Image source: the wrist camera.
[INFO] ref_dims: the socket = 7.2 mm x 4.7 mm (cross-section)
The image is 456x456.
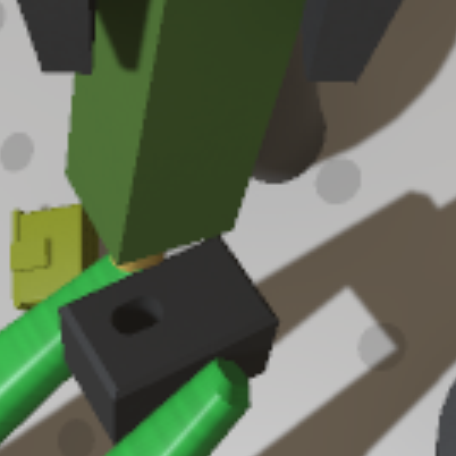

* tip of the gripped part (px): [138, 255]
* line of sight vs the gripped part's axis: 39.0°
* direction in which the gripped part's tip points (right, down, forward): [-0.14, 0.47, 0.87]
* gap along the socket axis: 22.3 mm
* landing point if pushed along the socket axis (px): [135, 352]
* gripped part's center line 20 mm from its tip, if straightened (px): [141, 130]
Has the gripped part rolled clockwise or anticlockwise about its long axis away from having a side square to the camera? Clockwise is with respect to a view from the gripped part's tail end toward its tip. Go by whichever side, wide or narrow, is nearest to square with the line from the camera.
anticlockwise
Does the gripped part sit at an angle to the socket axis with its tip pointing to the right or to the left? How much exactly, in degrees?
6.5° left
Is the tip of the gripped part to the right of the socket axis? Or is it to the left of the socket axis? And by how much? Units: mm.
0.0 mm
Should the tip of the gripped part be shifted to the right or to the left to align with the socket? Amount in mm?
0.0 mm
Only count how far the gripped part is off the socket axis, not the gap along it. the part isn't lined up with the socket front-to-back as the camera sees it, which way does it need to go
back, away from the camera
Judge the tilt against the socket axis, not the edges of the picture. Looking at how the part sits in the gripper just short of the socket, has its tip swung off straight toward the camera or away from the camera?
Its tip has swung 4.6° toward the camera.
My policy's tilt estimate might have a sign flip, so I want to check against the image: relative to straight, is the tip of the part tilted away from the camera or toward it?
The tip is tilted toward the camera.
